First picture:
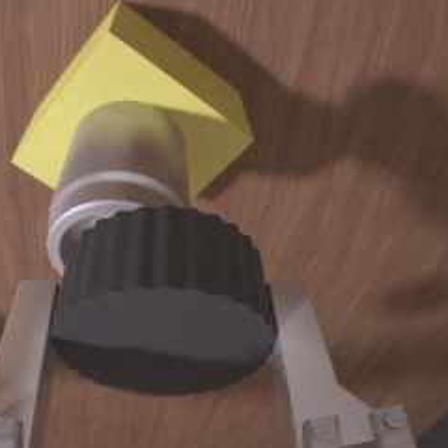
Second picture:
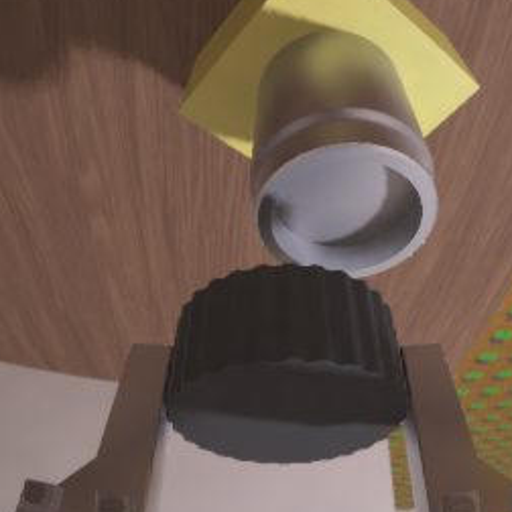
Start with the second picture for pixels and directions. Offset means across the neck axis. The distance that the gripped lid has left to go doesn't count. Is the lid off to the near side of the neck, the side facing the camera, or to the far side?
far
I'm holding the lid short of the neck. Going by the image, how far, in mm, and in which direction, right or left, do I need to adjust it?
15.9 mm, right
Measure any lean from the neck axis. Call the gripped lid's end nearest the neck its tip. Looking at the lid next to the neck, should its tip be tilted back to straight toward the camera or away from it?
Its tip should be tilted back toward the camera.
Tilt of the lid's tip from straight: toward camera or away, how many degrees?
Away, 2°
